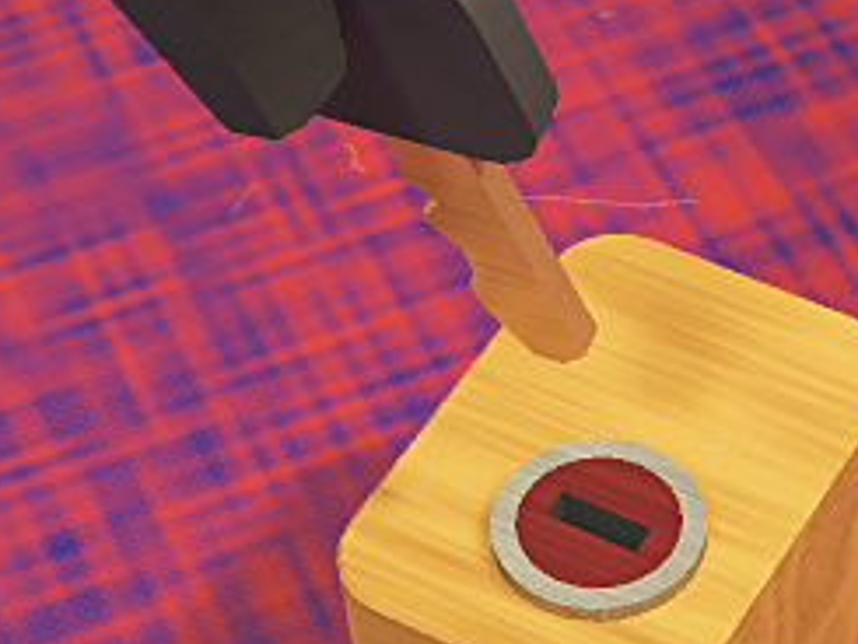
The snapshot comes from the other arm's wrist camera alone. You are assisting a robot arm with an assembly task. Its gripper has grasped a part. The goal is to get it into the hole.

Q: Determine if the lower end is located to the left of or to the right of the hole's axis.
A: Left
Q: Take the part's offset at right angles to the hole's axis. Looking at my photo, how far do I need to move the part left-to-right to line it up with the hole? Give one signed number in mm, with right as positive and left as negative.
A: +3 mm
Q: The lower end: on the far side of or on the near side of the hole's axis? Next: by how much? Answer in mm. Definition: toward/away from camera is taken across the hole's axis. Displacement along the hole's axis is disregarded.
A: 0 mm
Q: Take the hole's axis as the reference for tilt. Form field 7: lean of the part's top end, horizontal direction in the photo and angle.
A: Left, 15°
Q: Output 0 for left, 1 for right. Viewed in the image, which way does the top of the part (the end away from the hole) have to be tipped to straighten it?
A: 1
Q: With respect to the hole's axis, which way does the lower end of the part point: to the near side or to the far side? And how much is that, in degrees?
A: 13° to the far side
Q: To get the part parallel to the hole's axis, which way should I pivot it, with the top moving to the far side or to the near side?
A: Far side
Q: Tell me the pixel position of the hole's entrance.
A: [598, 521]
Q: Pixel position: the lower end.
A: [556, 346]
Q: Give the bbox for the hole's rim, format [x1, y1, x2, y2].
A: [545, 491, 651, 552]
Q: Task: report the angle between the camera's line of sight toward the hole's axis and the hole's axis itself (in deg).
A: 39
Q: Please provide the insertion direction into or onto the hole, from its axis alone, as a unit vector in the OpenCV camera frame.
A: [0.03, 0.52, 0.85]
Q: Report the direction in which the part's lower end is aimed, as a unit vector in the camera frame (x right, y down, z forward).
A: [0.27, 0.29, 0.92]
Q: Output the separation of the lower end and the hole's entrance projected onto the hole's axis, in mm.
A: 22
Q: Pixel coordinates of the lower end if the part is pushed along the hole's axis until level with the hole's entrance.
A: [569, 527]
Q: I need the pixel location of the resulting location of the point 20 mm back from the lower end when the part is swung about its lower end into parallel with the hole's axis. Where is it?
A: [543, 155]
